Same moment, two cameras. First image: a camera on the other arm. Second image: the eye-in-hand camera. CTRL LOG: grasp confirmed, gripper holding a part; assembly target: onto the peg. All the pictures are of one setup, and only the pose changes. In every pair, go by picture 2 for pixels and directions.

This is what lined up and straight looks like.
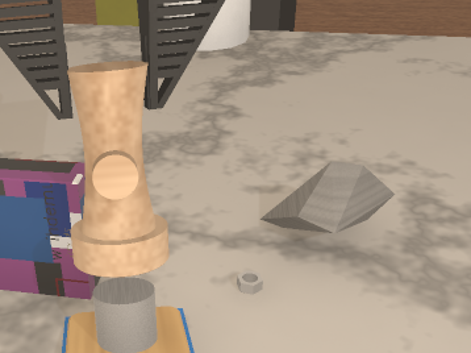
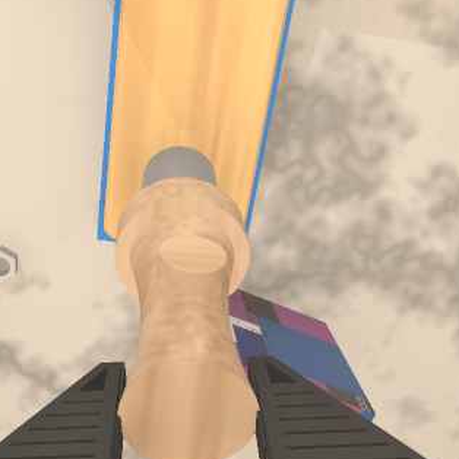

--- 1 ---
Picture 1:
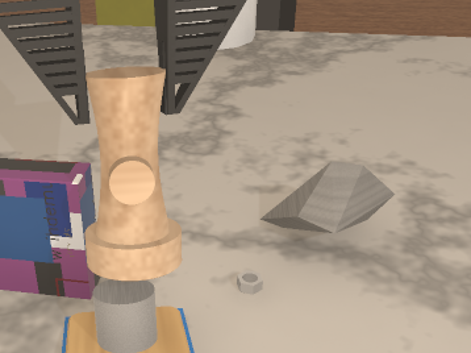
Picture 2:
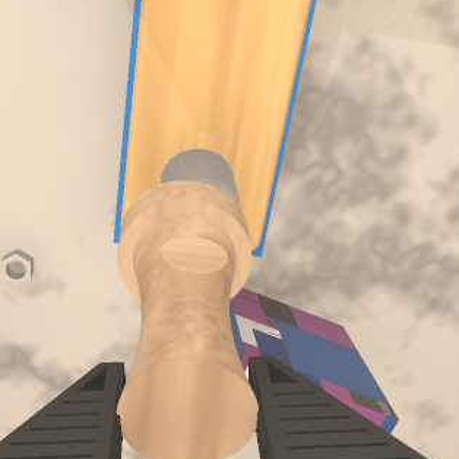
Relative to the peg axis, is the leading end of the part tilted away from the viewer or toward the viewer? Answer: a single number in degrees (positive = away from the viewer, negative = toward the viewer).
1.0
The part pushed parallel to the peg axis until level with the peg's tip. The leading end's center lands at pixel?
(183, 217)

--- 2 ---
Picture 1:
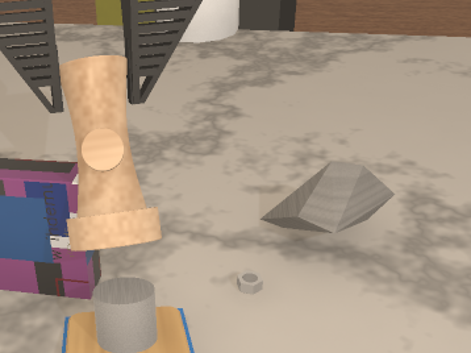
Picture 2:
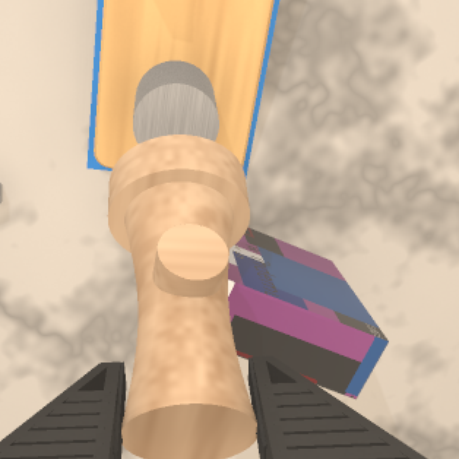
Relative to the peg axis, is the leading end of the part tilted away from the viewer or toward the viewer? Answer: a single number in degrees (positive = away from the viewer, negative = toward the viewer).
-18.8
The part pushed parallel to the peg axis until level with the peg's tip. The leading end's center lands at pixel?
(176, 162)

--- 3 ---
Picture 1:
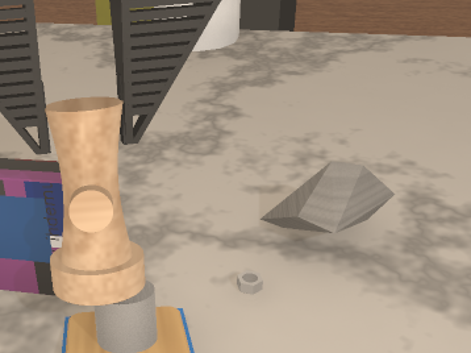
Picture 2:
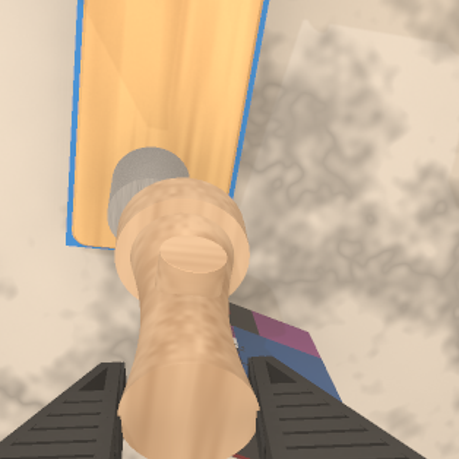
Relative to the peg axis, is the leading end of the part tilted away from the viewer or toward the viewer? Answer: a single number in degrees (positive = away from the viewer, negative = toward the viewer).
0.4
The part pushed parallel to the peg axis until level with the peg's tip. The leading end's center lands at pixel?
(181, 232)

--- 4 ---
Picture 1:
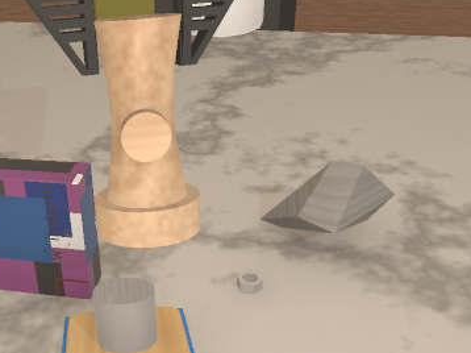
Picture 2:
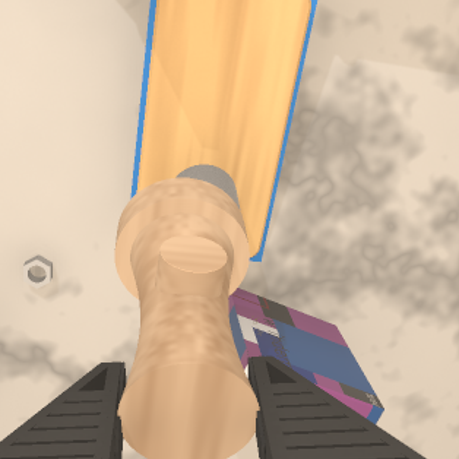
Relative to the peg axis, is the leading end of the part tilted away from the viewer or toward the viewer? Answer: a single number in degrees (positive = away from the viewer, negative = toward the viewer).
0.0
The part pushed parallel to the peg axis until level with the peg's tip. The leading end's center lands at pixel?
(179, 188)

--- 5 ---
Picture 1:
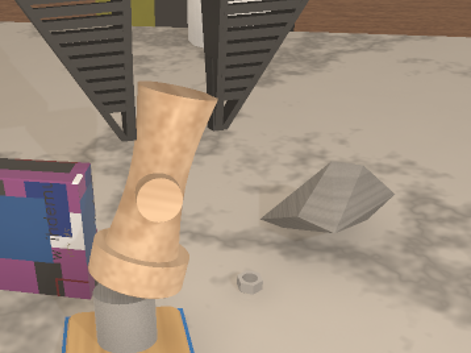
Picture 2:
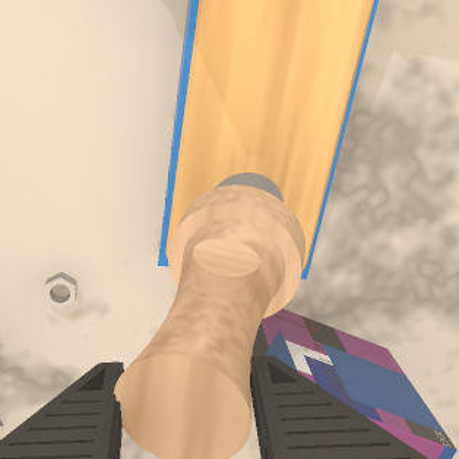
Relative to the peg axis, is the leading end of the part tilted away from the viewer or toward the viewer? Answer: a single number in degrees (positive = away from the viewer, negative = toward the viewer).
5.4
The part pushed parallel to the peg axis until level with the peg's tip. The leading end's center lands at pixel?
(238, 231)
